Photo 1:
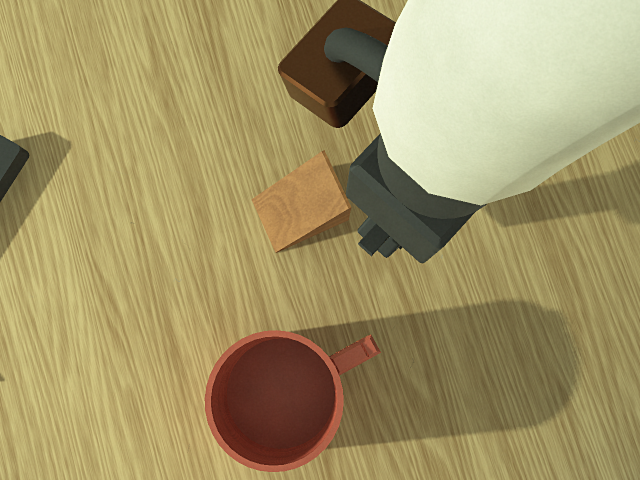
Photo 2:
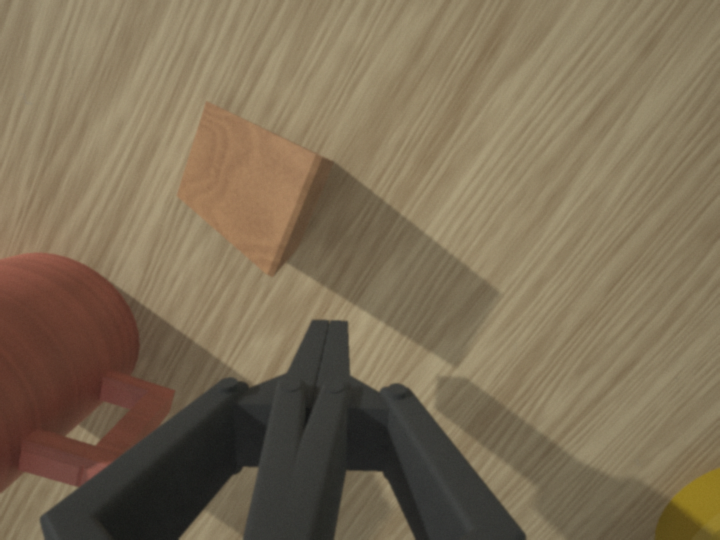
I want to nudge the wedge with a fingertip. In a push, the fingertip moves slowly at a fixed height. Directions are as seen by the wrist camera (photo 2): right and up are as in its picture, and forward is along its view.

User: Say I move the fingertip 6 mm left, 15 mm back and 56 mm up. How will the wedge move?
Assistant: It slides, and turns counterclockwise by about 20° (seen from above).

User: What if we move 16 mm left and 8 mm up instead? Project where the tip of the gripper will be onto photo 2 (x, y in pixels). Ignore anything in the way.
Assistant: (287, 321)

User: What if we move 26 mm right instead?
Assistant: (398, 342)

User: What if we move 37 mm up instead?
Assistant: (329, 241)

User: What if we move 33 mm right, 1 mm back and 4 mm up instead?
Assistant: (419, 331)

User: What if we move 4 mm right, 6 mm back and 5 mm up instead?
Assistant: (338, 332)
